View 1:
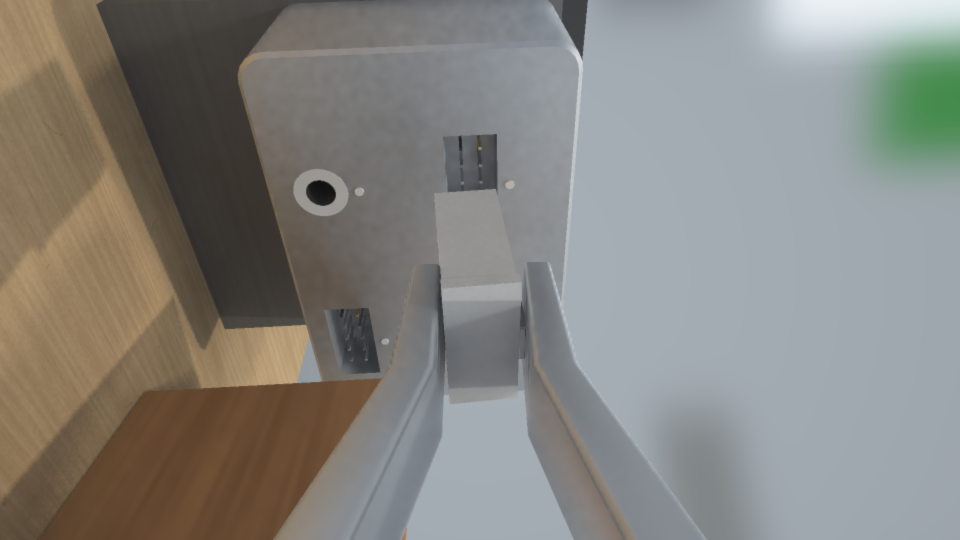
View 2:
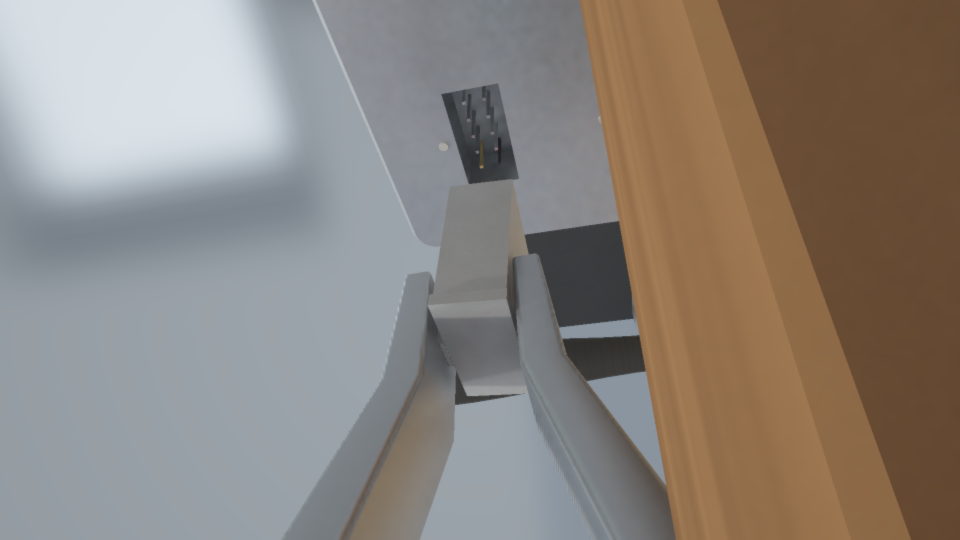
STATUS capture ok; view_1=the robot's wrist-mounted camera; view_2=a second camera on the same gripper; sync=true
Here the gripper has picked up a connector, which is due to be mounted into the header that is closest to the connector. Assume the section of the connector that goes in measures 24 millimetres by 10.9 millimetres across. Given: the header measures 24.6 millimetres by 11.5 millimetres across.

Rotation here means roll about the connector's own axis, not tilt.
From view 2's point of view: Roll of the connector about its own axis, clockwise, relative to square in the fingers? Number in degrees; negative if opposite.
0

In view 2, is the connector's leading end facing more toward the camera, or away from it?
away

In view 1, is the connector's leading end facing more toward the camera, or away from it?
away
